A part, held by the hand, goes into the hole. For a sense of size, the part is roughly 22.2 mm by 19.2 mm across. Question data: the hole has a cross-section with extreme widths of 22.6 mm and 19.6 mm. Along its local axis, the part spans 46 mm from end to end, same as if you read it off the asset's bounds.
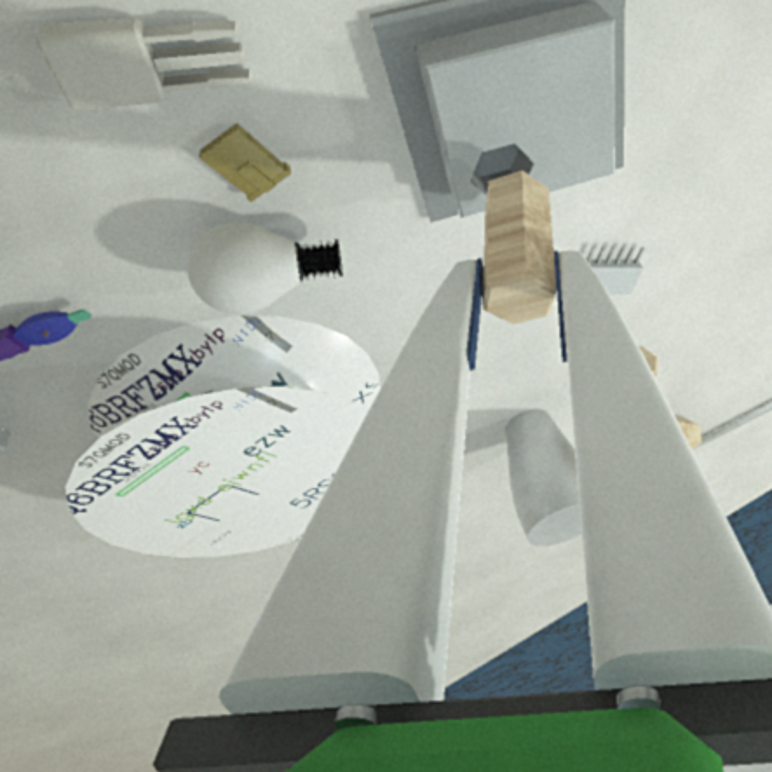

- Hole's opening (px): (502,172)
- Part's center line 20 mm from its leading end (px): (517,237)

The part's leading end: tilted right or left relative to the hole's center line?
Right

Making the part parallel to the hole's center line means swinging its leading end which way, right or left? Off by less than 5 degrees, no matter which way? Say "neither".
Left
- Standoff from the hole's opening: 11 mm
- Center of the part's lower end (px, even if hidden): (516,195)

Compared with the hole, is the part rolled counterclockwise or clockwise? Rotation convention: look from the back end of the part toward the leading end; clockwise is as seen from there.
Counterclockwise

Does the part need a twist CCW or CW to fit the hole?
It needs a 14° twist CW.
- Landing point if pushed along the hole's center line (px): (507,177)
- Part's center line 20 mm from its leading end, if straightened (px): (536,233)

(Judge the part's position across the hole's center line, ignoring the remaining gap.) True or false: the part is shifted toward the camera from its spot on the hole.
False

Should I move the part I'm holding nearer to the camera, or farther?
I should move it nearer.
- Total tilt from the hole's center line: 17 degrees
